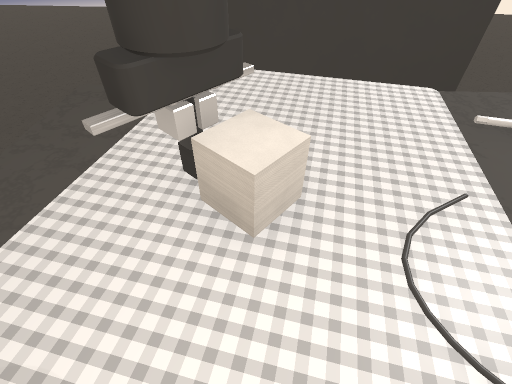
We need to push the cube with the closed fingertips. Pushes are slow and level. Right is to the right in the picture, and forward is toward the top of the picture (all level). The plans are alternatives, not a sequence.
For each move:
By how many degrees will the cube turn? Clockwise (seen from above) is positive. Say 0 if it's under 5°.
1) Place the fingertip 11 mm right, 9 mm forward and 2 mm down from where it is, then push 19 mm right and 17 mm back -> 0
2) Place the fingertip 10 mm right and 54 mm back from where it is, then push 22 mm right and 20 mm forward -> 0
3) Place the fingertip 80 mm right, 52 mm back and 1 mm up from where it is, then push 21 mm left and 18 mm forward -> 0
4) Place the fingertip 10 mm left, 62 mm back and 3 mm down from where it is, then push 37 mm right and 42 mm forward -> 8
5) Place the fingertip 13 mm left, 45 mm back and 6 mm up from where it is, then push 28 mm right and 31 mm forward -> 27
